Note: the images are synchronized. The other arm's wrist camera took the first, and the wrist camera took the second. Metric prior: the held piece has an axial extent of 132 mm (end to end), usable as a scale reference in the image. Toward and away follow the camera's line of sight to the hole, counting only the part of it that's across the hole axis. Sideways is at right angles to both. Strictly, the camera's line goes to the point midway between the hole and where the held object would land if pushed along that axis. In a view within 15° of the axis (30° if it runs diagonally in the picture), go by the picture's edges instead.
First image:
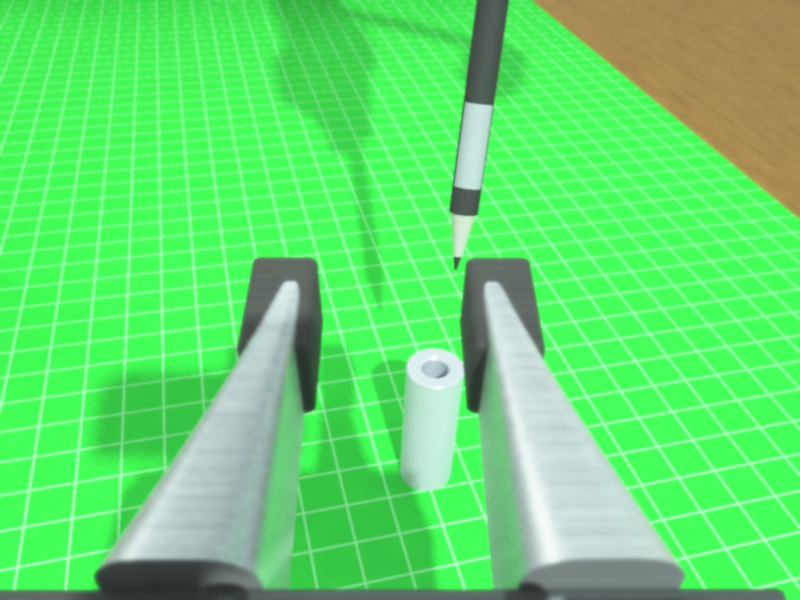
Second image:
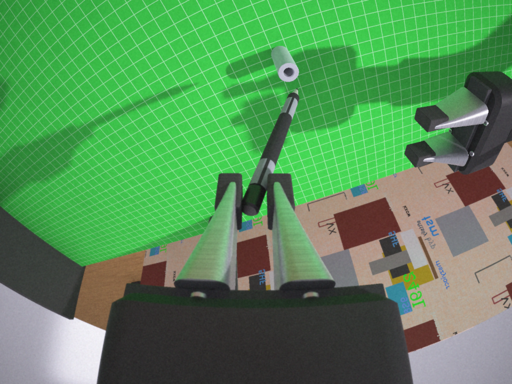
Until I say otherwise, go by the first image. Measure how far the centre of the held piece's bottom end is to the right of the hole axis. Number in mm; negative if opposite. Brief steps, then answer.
Leading end at (455, 269), hole at (435, 367)
Gap along the axis ≈ 41.9 mm
Pushed straight in, it lands at (445, 367)
Its miss has a component of 9.9 px to the right
Scale that way ≈ 2.9 px/mm
Offset = 9.9 / 2.9 = 3.4 mm
Answer: 3.4
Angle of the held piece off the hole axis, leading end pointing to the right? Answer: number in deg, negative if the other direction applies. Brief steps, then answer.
Leading end at (455, 269)
50 mm back along its center line: (478, 104)
If it were straight, that would be at (471, 119)
The difference has a component of 5.9 px to the right
At about 3.6 px/mm, that's 5.9 / 3.6 = 1.6 mm
Its back end leans asin(1.6 / 50) = 2° that way, so its leading end points to the left
Answer: -2
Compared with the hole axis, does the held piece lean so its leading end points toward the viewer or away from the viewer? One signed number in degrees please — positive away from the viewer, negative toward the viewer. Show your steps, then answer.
If it were straight, the held piece would be seen about 54° from end-on
It's seen about 74° from end-on
Its back end leans 74 - 54 = 20° away from the viewer, so its leading end points toward the viewer
Answer: -20
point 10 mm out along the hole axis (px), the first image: (437, 345)
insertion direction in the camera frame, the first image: [-0.04, 0.78, 0.62]
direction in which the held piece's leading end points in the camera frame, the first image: [-0.11, 0.94, 0.32]
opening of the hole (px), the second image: (288, 72)
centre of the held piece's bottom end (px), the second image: (297, 88)
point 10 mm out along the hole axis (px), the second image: (290, 76)
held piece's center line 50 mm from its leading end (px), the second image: (285, 118)
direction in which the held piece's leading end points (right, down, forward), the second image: [0.27, -0.68, 0.68]
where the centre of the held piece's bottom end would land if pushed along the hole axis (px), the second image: (288, 69)
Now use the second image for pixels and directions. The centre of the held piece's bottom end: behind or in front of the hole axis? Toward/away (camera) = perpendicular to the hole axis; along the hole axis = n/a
in front
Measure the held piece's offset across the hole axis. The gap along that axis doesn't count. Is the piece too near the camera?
Yes
